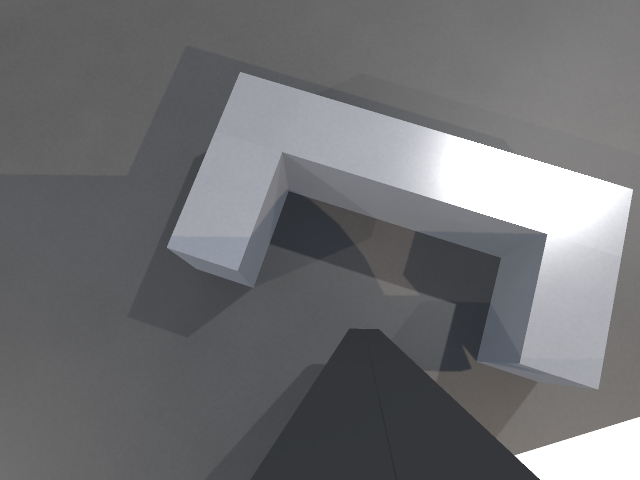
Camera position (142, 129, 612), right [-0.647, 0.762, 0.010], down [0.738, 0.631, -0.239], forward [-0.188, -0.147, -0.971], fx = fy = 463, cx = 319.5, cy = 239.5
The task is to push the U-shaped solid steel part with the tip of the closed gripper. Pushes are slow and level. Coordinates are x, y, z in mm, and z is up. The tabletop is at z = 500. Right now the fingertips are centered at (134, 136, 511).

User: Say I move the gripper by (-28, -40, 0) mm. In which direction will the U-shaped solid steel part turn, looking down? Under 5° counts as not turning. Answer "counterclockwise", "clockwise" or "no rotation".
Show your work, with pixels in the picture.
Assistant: The push goes from (362, 346) to (307, 141).
In the picture, it goes mostly up.
The center of mass is at (401, 211).
The push's line passes left of the center of mass.
Pushing up, left of the center of mass, turns it clockwise.
Answer: clockwise
